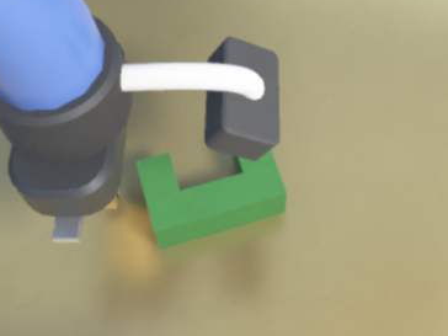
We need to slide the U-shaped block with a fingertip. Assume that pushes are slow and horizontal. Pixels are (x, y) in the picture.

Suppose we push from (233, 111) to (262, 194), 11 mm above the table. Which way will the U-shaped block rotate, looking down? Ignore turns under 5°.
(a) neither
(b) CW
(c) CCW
b
